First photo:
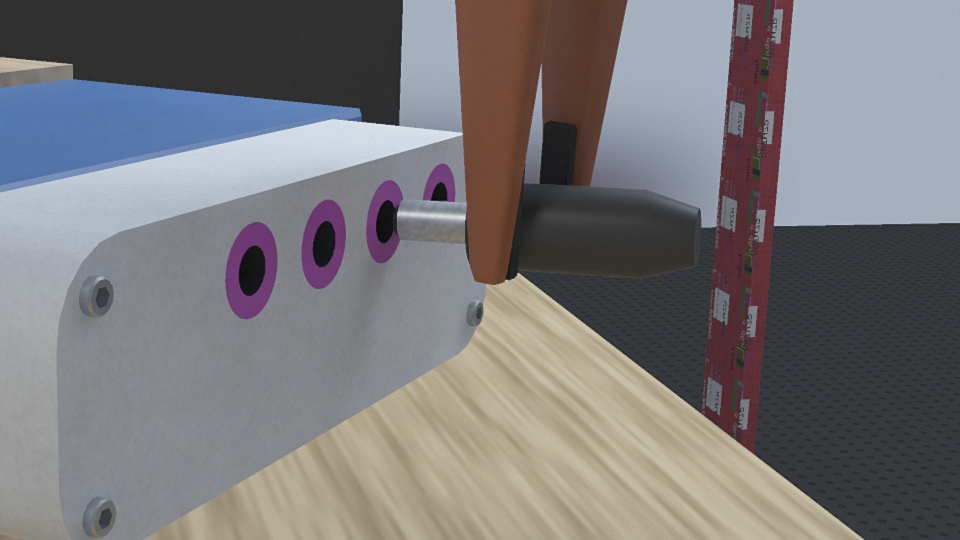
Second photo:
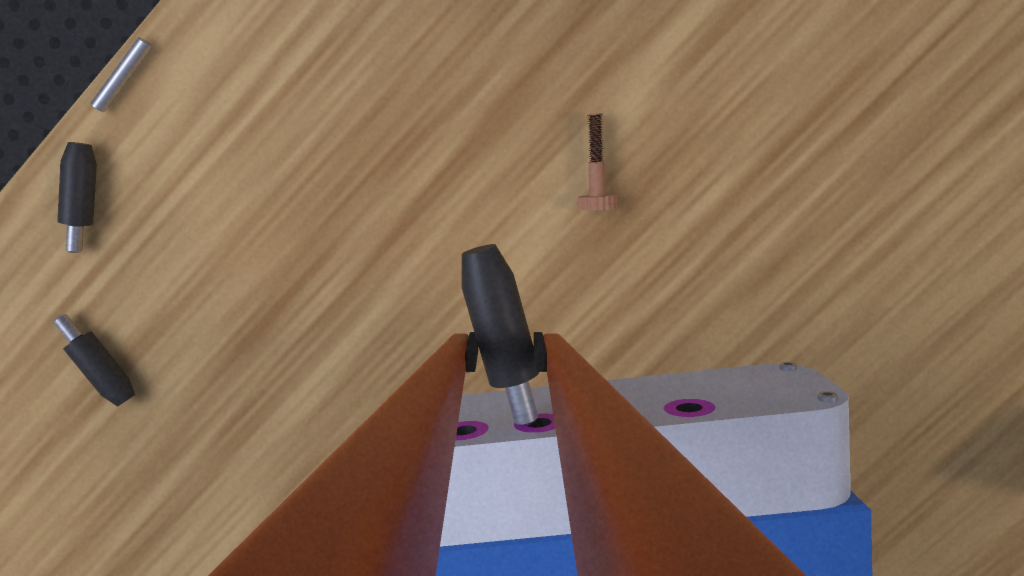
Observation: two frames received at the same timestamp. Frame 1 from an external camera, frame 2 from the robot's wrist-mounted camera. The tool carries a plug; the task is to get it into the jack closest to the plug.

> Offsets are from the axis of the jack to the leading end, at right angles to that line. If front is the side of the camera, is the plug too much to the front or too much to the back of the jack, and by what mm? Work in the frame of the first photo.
Too much to the back, 2 mm.
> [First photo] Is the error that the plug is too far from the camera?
Yes
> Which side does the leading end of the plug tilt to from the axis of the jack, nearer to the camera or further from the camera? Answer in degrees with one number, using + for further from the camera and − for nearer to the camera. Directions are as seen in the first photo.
-8
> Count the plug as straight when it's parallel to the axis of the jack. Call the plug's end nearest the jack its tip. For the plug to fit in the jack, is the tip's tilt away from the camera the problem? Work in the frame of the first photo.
No
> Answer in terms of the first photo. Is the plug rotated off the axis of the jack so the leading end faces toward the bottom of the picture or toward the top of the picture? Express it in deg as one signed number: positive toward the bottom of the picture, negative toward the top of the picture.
4
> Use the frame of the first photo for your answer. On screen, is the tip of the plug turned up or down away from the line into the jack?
down
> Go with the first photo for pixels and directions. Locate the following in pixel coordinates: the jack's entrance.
[385, 221]
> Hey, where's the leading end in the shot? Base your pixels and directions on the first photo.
[397, 219]
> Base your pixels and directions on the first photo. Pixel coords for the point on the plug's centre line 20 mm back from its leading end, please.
[542, 228]
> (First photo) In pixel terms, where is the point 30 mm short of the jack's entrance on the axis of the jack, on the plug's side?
[598, 249]
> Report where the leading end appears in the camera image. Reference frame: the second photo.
[527, 422]
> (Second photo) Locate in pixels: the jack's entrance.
[538, 422]
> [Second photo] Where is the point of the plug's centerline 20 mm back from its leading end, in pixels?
[503, 338]
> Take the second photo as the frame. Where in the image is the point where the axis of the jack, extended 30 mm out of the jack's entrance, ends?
[524, 291]
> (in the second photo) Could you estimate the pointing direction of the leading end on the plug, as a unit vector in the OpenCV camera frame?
[0.26, 0.94, 0.21]
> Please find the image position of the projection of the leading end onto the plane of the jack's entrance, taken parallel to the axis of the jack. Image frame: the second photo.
[527, 424]
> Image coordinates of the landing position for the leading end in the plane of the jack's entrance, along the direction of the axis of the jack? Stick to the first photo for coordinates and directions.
[394, 218]
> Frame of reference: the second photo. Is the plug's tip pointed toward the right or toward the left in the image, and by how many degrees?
Toward the right, 9°
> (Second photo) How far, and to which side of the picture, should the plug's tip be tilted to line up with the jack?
9° to the left
